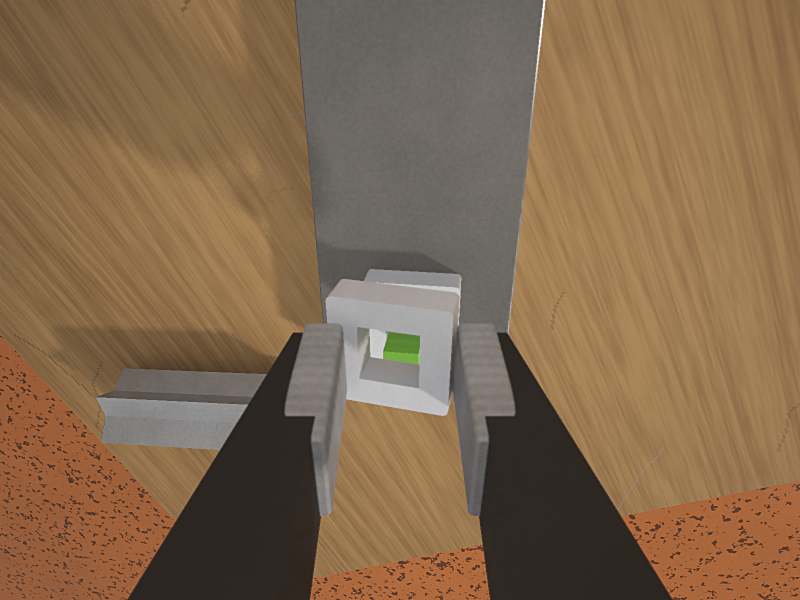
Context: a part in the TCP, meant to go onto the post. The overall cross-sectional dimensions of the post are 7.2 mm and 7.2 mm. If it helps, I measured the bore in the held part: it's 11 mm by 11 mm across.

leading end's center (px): x=398, y=336
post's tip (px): x=400, y=367
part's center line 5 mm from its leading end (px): x=391, y=352
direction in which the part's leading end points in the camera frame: [0.25, -0.48, 0.84]
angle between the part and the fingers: 15 degrees
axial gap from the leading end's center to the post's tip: 5.6 mm
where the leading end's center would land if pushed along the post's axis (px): x=402, y=321
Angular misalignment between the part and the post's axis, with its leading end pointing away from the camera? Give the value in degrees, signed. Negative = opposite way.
-2
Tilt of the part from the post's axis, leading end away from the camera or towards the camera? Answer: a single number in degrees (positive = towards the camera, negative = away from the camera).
2
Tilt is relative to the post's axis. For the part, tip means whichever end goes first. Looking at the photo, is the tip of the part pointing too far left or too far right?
It's pointing too far right.
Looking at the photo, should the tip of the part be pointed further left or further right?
It should be pointed further left.
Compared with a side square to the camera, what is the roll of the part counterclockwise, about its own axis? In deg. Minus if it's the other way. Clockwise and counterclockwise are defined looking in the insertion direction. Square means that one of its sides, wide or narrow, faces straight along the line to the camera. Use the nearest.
21
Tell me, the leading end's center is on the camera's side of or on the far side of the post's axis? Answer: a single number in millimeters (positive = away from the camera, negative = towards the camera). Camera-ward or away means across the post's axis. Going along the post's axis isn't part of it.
-10.8
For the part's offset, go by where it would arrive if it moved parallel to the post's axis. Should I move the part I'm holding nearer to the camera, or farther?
I should move it farther.
